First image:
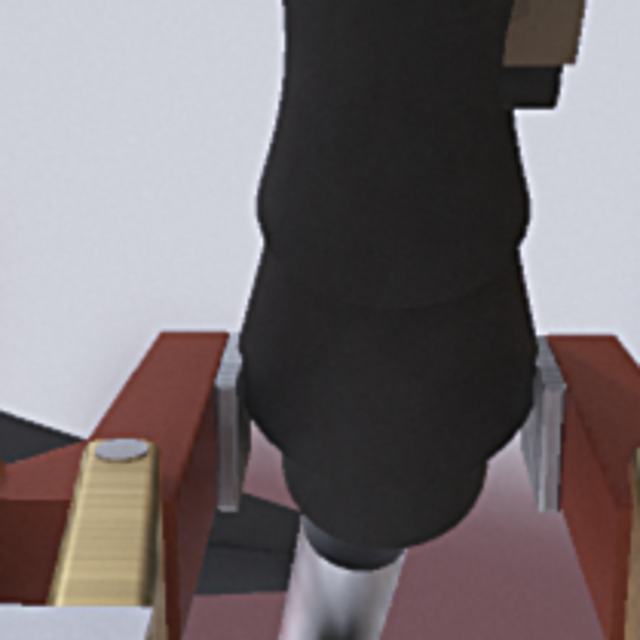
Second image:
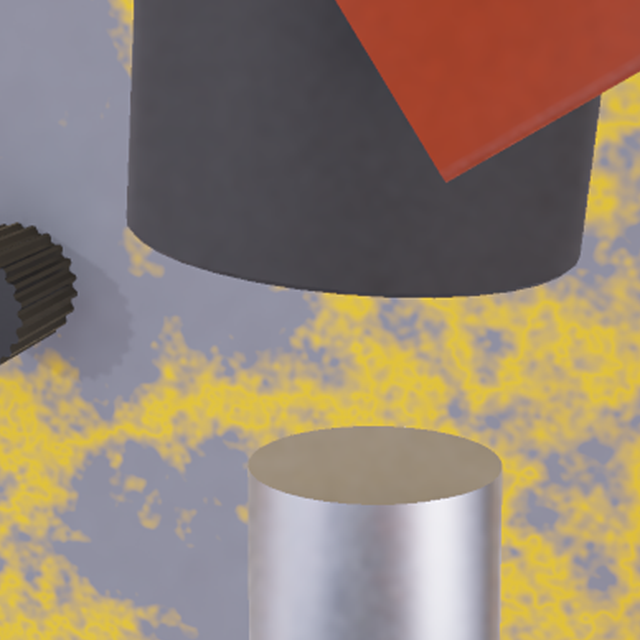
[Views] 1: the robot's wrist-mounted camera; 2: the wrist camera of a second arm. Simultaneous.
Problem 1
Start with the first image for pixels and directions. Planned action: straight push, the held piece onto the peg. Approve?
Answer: Not yet. Tilt the held piece's back end 7° right and 6° away from the camera, pivoting on its leading end. Shift the held piece 1 mm left and 2 mm towards the camera. Then guide it straight on.
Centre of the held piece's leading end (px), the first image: (384, 459)
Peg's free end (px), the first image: (357, 524)
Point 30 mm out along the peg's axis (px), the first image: (392, 383)
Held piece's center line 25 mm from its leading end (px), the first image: (388, 343)
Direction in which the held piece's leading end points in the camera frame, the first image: [0.02, 0.61, 0.79]
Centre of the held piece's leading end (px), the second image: (353, 231)
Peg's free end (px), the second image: (374, 461)
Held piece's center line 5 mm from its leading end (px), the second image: (360, 147)
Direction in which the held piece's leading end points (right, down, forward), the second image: [-0.08, 0.97, 0.22]
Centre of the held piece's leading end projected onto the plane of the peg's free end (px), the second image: (353, 452)
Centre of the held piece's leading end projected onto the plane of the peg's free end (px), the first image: (369, 517)
